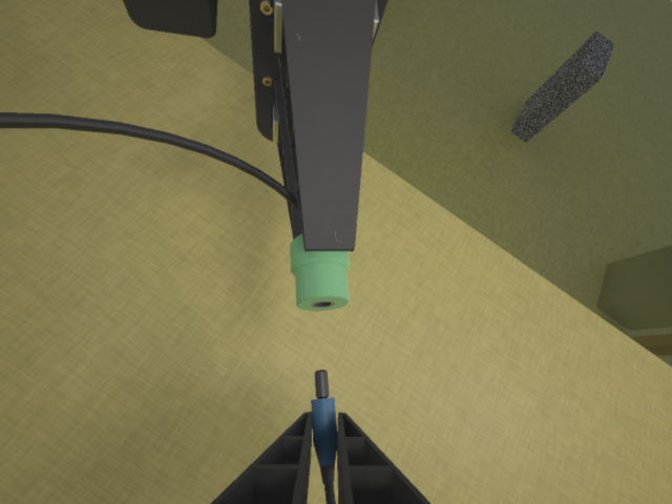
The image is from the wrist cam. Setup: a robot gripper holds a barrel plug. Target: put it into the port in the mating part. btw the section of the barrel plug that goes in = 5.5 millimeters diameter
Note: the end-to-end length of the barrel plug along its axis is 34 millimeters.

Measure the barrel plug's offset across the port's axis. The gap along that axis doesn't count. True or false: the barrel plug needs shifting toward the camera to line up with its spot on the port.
True

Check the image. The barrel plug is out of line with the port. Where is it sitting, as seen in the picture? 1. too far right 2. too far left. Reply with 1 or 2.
2

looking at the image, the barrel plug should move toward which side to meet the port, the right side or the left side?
the right side

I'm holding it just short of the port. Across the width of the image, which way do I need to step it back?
To the right.
